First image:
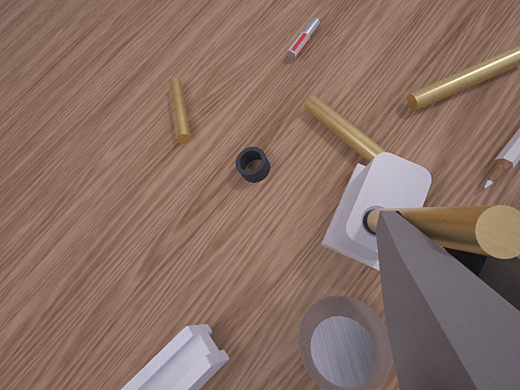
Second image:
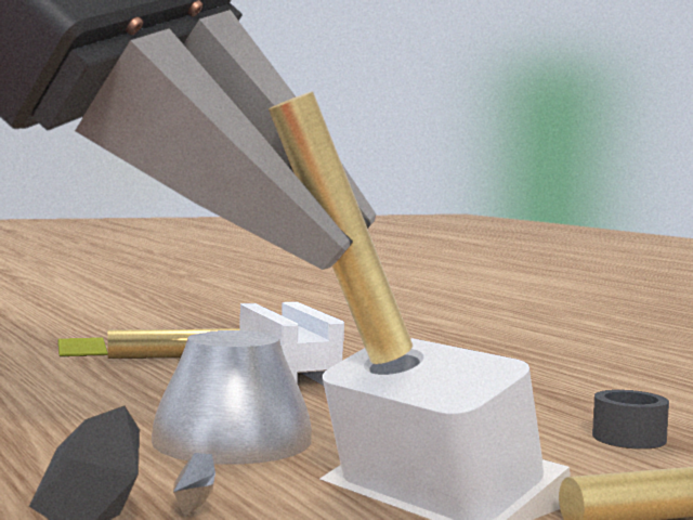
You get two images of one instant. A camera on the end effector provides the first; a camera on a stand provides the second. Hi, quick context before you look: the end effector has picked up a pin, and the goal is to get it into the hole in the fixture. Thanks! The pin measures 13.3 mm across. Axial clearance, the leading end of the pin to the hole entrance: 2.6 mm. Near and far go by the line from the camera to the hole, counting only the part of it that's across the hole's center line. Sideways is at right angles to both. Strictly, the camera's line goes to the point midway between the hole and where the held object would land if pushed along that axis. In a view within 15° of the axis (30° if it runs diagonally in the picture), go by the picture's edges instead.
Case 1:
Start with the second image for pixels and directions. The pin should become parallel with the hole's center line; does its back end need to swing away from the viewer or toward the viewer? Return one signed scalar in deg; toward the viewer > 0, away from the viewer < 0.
5
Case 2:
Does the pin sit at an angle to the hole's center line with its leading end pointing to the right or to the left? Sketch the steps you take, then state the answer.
Leading end at (391, 352)
50 mm back along its center line: (327, 193)
If it were straight, that would be at (360, 187)
The difference has a component of 33.7 px to the left
At about 3.62 px/mm, that's 33.7 / 3.62 = 9.3 mm
Its back end leans asin(9.3 / 50) = 11° that way, so its leading end points to the right
Final answer: right
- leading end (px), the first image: (379, 220)
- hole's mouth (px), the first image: (377, 221)
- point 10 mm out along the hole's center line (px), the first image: (385, 218)
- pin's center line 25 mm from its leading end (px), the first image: (402, 222)
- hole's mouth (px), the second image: (393, 361)
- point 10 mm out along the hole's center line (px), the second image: (387, 329)
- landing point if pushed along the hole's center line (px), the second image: (393, 361)
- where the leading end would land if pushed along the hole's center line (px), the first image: (377, 221)
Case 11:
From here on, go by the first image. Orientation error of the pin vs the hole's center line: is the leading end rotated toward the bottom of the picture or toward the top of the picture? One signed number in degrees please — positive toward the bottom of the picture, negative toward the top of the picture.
-10
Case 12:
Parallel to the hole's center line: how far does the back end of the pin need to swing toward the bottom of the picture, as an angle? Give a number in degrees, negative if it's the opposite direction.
-10
